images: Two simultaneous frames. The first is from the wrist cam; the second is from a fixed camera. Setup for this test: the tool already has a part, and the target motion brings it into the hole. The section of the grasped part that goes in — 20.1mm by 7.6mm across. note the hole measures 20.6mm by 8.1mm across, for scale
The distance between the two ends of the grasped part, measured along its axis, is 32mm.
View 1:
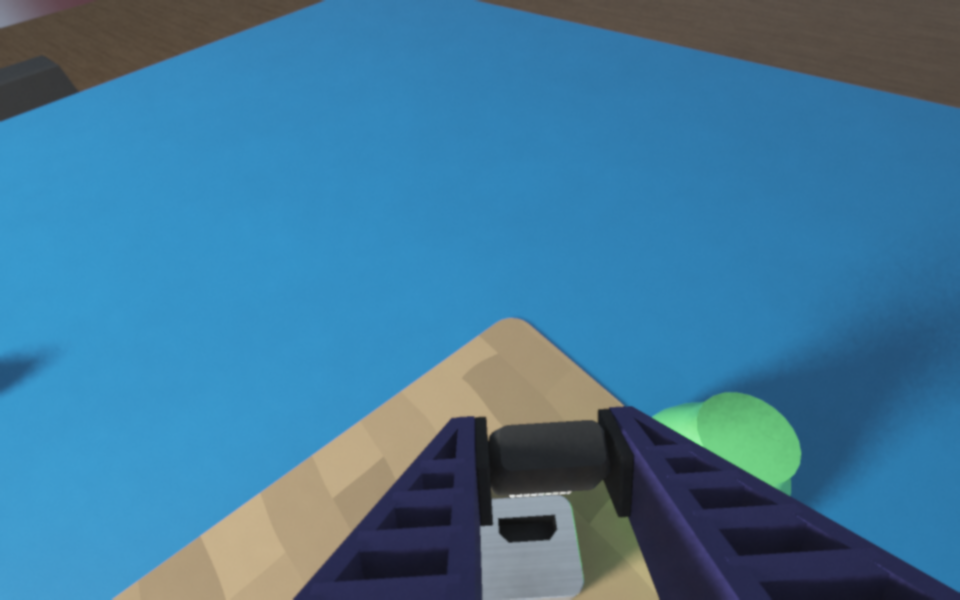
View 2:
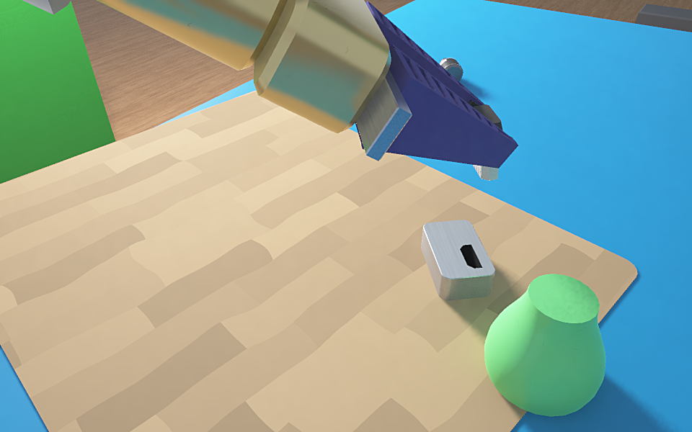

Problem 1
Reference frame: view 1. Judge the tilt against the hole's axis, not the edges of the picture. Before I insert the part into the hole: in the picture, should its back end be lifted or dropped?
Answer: Lifted
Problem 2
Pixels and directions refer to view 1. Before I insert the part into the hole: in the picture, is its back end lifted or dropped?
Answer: Dropped
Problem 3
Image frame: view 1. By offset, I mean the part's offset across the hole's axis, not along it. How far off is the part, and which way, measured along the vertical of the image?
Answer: 1.3 mm toward the bottom
